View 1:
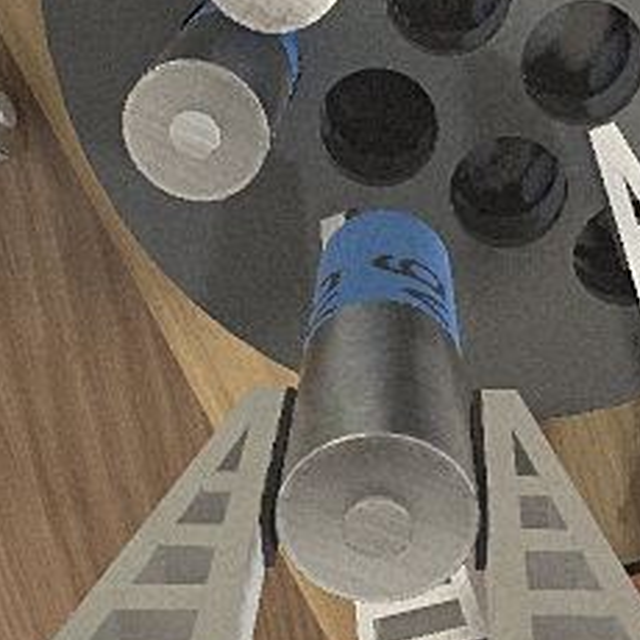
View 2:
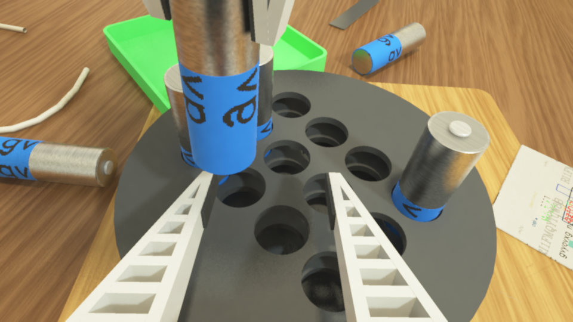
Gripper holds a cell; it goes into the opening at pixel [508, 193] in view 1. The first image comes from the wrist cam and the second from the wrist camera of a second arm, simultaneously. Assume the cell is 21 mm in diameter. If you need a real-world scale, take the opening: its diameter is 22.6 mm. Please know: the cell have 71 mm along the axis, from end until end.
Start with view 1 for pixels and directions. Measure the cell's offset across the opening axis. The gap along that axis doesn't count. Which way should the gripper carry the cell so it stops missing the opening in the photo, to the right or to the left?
It should carry it to the right.
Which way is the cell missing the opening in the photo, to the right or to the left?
It's missing it to the left.
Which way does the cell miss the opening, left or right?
left
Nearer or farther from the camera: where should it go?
farther
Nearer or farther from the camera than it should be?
nearer
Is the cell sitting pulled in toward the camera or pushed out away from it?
Pulled in toward the camera, 1.8 mm.
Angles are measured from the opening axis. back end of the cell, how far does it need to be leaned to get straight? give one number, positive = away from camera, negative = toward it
+3°
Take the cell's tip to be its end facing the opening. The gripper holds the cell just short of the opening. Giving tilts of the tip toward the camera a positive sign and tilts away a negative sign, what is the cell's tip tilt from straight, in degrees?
-3°
